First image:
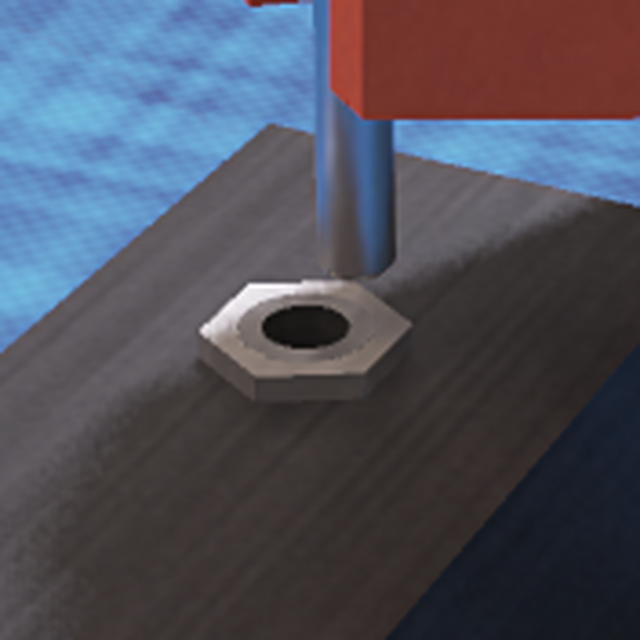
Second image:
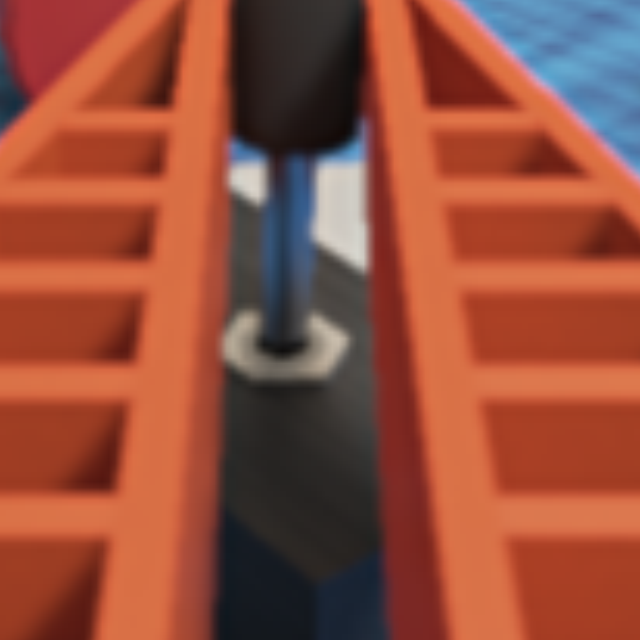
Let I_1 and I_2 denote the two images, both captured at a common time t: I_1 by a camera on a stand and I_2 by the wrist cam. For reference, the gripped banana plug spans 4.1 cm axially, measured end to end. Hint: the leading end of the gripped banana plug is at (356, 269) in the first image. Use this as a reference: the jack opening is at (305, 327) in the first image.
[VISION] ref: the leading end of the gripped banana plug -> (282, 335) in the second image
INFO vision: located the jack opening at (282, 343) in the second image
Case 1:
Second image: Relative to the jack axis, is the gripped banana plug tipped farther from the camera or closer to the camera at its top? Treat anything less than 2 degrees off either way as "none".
none
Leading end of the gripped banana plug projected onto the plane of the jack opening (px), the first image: (356, 316)
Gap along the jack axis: 3 mm
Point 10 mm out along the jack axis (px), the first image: (306, 143)
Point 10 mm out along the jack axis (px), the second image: (283, 233)
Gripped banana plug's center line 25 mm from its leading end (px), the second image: (298, 40)
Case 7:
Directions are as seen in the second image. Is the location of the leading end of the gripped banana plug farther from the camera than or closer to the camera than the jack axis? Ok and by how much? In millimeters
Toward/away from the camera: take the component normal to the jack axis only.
Closer, 3 mm
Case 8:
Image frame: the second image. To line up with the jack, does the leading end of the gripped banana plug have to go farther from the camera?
Yes
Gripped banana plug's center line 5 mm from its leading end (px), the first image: (355, 176)
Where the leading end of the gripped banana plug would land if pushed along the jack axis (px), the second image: (281, 363)
